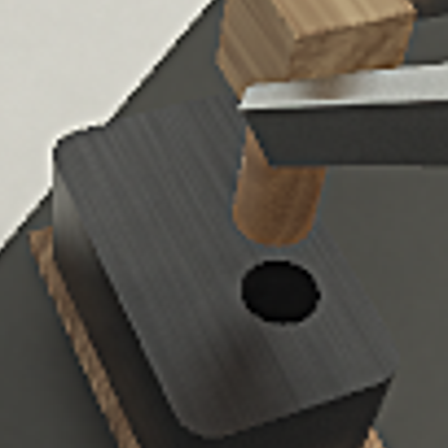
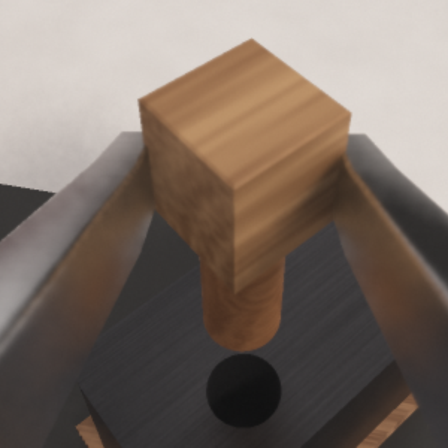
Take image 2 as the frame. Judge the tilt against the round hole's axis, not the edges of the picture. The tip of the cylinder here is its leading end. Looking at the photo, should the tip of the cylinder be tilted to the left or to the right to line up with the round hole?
To the right.
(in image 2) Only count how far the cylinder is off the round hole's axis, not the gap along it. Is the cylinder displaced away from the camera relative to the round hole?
Yes
